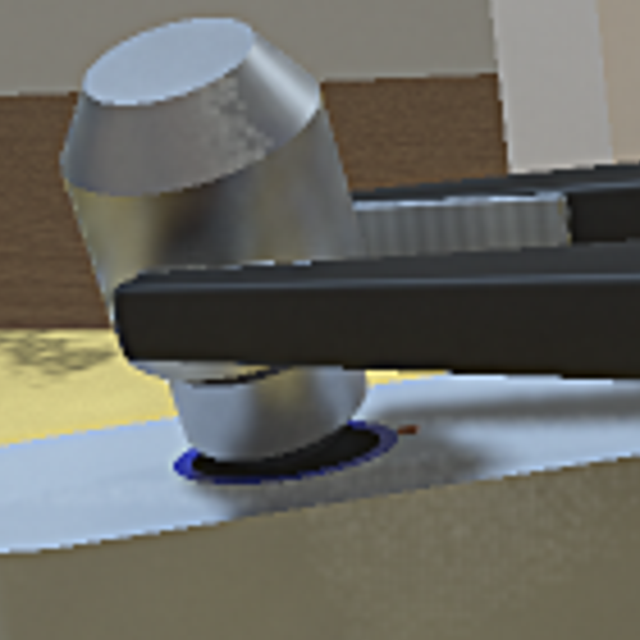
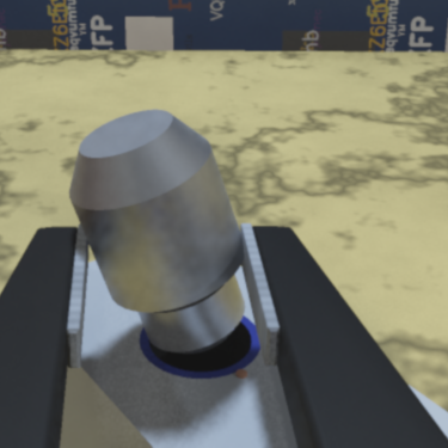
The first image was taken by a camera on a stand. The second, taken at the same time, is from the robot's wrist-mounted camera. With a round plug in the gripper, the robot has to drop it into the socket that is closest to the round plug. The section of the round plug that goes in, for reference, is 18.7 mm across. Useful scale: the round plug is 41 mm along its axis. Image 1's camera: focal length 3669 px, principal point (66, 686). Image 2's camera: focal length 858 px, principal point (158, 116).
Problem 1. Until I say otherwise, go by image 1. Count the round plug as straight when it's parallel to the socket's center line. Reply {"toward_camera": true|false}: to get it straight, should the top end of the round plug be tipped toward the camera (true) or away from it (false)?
{"toward_camera": false}

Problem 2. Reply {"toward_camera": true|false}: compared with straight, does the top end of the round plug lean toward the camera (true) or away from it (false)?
{"toward_camera": true}

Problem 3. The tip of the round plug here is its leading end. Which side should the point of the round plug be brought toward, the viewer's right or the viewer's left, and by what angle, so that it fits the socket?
The viewer's left, 8°

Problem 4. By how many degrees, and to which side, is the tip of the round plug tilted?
8° to the right
